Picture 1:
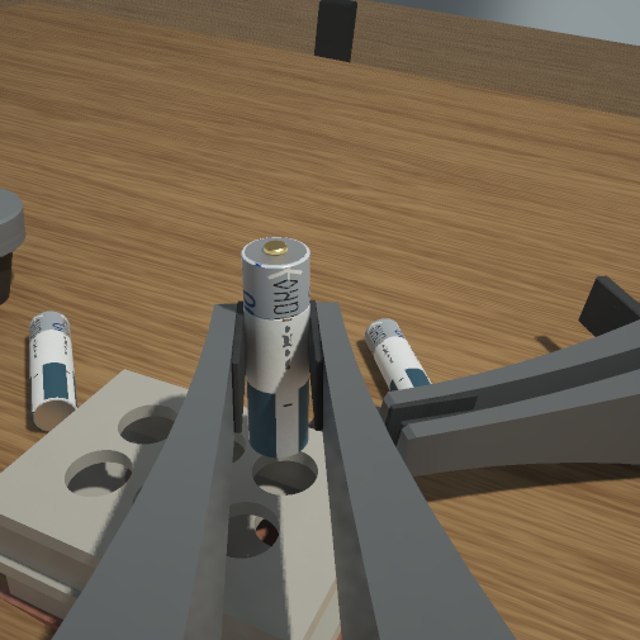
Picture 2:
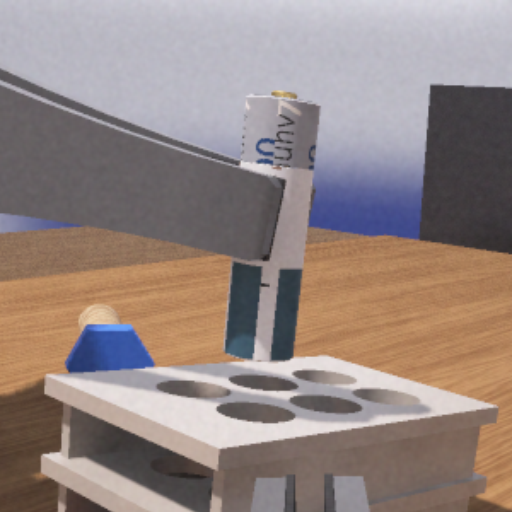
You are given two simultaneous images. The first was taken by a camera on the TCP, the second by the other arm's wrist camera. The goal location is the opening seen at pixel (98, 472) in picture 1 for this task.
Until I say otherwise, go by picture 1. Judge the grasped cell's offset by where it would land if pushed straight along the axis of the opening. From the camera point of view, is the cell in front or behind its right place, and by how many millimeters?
In front, 9.4 mm
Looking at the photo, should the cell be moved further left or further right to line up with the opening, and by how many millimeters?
Further left, 43.4 mm
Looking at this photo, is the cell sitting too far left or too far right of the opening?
It's sitting too far right.
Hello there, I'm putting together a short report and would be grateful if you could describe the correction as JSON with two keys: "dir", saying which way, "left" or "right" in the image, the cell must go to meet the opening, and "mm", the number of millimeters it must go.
{"dir": "left", "mm": 43.4}
